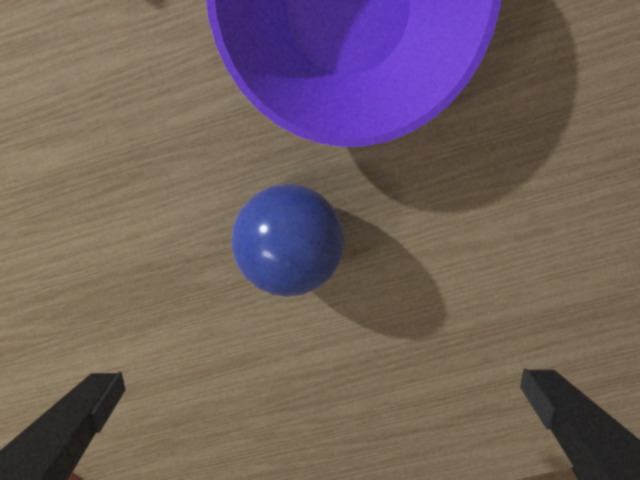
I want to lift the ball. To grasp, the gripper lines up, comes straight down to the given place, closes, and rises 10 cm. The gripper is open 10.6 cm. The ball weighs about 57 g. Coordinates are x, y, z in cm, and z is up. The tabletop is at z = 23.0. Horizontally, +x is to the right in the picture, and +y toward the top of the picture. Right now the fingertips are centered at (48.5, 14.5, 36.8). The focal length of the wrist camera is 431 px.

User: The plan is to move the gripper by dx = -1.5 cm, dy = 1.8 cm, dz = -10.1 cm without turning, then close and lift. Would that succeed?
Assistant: No

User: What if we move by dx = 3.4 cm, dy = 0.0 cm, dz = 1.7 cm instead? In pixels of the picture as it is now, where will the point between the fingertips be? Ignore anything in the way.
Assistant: (469, 429)

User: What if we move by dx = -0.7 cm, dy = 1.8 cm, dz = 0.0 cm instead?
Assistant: (295, 321)

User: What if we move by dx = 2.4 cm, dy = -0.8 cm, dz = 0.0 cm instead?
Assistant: (411, 402)

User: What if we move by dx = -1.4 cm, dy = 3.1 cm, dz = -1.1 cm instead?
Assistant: (270, 256)

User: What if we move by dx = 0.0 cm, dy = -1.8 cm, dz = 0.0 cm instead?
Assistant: (322, 432)

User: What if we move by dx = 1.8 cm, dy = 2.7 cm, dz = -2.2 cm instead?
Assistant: (382, 254)

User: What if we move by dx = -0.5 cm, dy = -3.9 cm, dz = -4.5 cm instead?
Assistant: (309, 384)
